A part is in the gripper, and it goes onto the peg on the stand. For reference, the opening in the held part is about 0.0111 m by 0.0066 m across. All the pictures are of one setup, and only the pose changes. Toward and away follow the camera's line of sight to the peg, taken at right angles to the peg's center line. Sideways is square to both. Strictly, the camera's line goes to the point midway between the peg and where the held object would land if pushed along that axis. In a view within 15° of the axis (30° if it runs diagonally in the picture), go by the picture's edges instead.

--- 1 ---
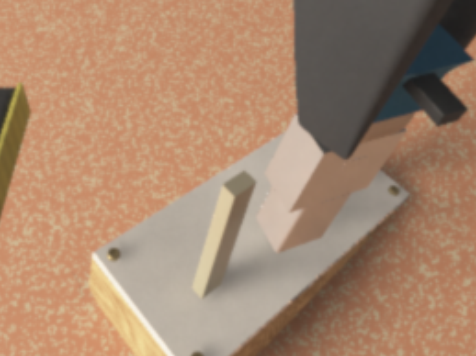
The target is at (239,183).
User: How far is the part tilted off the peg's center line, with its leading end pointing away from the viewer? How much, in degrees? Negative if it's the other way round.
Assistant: 2
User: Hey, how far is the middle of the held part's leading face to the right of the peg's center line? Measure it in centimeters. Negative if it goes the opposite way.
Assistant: 1.8
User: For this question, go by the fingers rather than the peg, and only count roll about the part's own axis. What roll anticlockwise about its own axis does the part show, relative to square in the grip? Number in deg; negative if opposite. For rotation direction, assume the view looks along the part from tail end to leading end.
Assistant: -15
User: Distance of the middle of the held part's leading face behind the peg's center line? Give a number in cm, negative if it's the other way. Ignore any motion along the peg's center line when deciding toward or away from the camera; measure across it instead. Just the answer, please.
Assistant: -0.9
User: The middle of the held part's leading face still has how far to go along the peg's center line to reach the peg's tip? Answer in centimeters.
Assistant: 0.1 cm

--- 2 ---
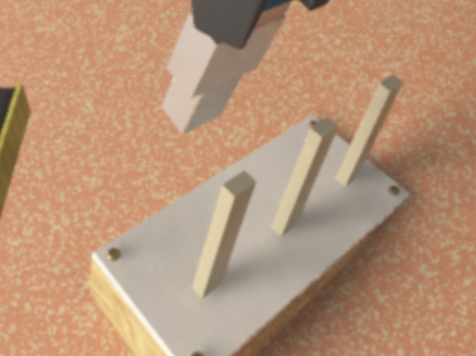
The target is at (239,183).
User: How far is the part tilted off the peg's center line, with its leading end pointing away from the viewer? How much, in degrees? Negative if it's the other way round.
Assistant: 8
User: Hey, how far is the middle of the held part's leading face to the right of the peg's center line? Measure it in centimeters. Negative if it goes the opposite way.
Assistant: -2.1
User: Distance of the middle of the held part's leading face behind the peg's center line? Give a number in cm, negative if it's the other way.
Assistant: 1.7
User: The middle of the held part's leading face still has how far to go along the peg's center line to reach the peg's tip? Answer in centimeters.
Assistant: 0.8 cm
